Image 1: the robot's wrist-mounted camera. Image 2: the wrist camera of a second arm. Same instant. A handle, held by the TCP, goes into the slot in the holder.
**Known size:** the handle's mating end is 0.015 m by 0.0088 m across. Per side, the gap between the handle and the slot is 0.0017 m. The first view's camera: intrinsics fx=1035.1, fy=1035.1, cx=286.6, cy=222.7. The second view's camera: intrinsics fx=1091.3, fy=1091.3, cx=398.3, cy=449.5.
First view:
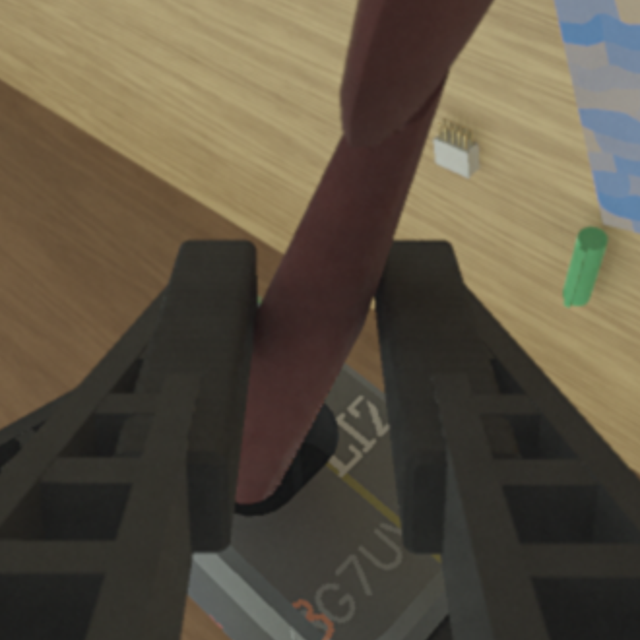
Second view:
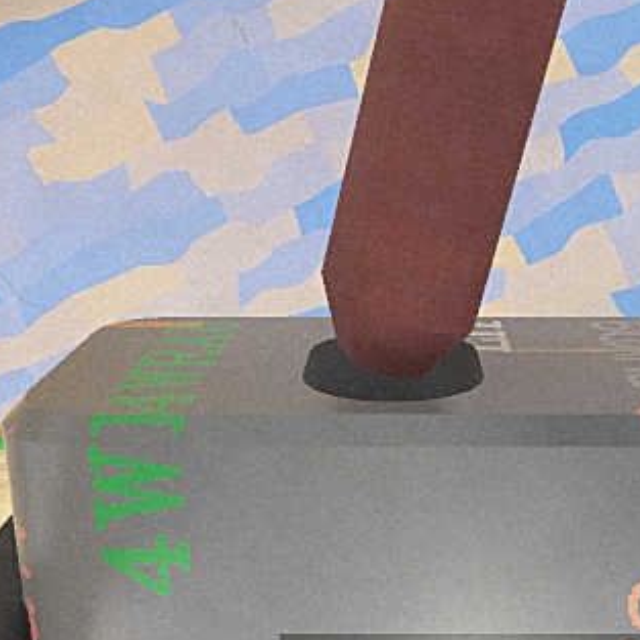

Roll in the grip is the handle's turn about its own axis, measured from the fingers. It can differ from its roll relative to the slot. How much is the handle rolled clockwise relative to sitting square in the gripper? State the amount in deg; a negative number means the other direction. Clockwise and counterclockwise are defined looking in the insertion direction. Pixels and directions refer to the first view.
28

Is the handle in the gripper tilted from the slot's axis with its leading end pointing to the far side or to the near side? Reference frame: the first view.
Far side

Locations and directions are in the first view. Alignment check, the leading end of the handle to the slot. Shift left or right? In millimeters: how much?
2.0 mm right

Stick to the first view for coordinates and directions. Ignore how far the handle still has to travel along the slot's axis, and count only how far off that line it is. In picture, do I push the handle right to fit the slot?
Yes

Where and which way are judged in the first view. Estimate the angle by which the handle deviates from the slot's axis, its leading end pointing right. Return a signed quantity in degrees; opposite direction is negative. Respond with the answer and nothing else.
-10

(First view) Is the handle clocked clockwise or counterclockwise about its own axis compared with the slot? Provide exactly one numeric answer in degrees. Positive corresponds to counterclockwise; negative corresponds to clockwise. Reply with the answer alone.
16

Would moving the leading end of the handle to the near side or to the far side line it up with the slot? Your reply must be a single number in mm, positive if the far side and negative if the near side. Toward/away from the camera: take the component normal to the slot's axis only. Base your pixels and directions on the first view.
0.5

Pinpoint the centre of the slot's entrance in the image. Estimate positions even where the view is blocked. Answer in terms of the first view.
(271, 450)

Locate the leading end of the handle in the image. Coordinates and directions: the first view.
(255, 453)

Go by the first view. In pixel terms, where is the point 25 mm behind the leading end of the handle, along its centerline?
(285, 379)

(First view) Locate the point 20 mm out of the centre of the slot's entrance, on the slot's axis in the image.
(261, 365)

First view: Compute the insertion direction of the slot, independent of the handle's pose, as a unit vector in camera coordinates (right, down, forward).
[0.04, 0.63, 0.78]

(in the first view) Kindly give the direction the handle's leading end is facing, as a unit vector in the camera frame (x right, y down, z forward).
[-0.15, 0.49, 0.86]

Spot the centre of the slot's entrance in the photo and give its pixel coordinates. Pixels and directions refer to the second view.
(393, 362)

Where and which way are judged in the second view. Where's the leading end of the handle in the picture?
(380, 356)

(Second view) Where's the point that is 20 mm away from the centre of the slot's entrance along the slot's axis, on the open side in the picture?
(392, 59)

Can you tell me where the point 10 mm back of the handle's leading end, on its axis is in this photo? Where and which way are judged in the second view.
(417, 211)

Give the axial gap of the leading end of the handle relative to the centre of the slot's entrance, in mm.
1.0

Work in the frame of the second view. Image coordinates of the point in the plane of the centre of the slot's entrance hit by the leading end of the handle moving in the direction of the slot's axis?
(380, 370)

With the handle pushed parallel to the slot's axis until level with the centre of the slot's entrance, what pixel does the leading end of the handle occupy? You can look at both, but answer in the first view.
(255, 456)
